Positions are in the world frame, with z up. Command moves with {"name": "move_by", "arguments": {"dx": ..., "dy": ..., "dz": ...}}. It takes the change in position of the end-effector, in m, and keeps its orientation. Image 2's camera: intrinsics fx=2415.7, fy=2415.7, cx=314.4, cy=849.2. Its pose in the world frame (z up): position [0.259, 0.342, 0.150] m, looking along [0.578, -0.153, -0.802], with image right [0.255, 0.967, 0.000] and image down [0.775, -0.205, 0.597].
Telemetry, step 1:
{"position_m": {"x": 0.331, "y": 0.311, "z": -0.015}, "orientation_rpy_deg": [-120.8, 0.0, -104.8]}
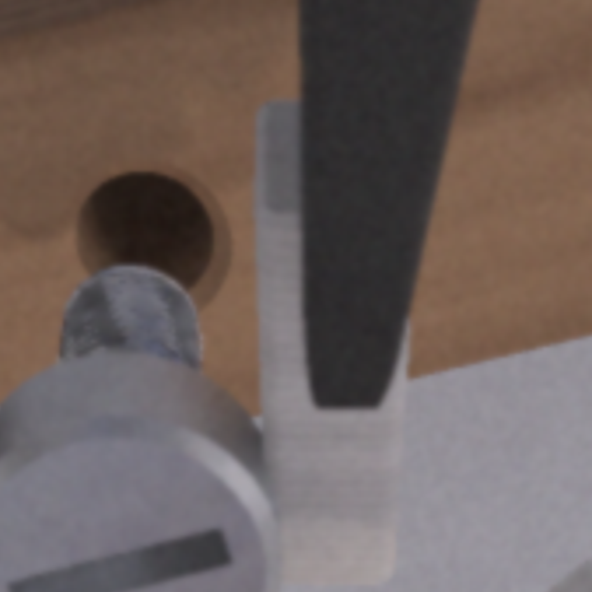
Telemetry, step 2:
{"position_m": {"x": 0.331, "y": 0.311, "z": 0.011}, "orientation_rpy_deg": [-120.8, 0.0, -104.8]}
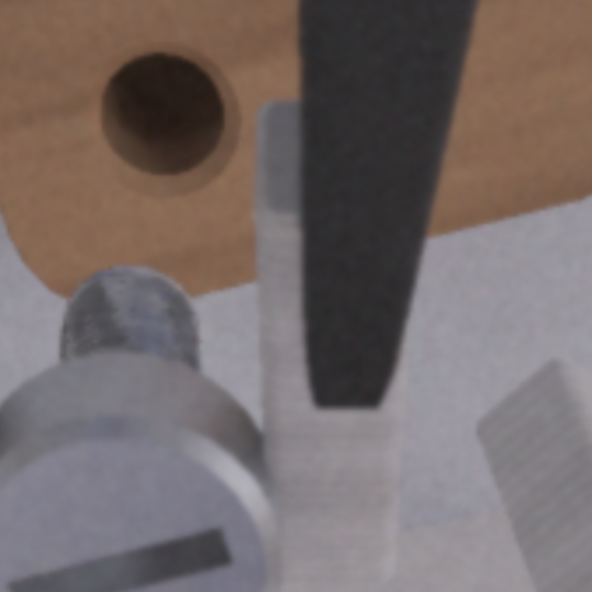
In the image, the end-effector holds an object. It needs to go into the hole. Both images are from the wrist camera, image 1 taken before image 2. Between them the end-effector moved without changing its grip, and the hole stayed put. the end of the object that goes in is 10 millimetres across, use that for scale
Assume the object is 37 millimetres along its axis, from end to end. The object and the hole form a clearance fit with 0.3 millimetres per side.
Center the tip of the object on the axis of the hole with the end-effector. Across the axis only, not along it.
{"name": "move_by", "arguments": {"dx": 0.000, "dy": 0.000, "dz": 0.000}}
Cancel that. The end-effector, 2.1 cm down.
{"name": "move_by", "arguments": {"dx": 0.000, "dy": 0.000, "dz": -0.021}}
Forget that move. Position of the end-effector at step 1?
{"x": 0.331, "y": 0.311, "z": -0.015}
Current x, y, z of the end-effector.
{"x": 0.331, "y": 0.311, "z": 0.011}
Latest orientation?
[-120.8, 0.0, -104.8]
